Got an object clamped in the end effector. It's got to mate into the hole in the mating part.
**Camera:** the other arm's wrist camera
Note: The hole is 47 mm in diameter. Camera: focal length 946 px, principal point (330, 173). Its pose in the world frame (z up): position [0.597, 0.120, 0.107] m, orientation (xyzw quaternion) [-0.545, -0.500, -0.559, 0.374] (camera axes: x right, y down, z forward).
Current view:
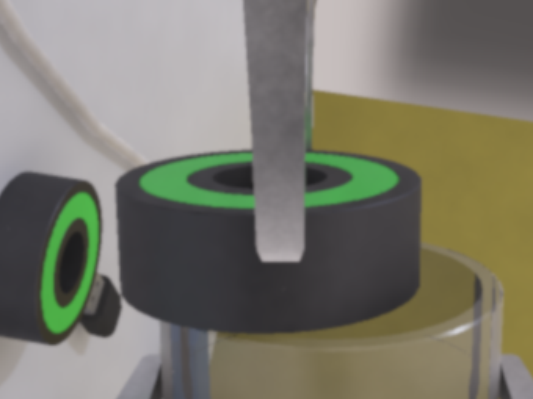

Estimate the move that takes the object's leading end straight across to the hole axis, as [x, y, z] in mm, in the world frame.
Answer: [-1.1, 2.1, 9.0]

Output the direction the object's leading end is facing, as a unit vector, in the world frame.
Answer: [0.99, -0.01, 0.13]

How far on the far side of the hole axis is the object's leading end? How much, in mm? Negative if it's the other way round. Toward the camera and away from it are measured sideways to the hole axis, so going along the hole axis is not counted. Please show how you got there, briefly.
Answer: Leading end at (271, 278), hole at (330, 280)
Gap along the axis ≈ 0.7 mm
Pushed straight in, it lands at (271, 282)
Its miss has a component of 1.4 px closer to the camera
Scale that way ≈ 2.13 px/mm
Offset = 1.4 / 2.13 = 0.7 mm
=> -0.7

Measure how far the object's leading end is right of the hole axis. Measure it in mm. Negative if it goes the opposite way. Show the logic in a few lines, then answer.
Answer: Leading end at (271, 278), hole at (330, 280)
Gap along the axis ≈ 0.7 mm
Pushed straight in, it lands at (271, 282)
Its miss has a component of 59.3 px left
Scale that way ≈ 6.41 px/mm
Offset = 59.3 / 6.41 = 9.3 mm
=> -9.3

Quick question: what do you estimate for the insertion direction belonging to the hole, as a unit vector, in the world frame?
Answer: [0.99, 0.00, 0.13]

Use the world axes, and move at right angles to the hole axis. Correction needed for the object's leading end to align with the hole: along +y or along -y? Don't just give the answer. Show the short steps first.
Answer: Move right ≈ 9.2 mm, along [-0.13, 0.16, 0.98]
Move farther from the camera ≈ 0.6 mm, along [0.02, 0.99, -0.16]
y: 9.2 × 0.16 + 0.6 × 0.99 = 2.1 mm
=> +y

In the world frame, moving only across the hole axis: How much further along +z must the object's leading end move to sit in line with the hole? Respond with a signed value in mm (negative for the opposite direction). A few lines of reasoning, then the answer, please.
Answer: Move right ≈ 9.2 mm, along [-0.13, 0.16, 0.98]
Move farther from the camera ≈ 0.6 mm, along [0.02, 0.99, -0.16]
z: 9.2 × 0.98 + 0.6 × -0.16 = 8.9 mm
=> 8.9

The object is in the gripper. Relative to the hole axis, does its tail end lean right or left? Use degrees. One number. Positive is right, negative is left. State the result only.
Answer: 0
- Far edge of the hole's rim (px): (326, 237)
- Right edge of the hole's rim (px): (479, 278)
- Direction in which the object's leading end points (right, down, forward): [0.00, 0.98, 0.21]
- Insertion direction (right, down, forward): [0.00, 0.98, 0.22]
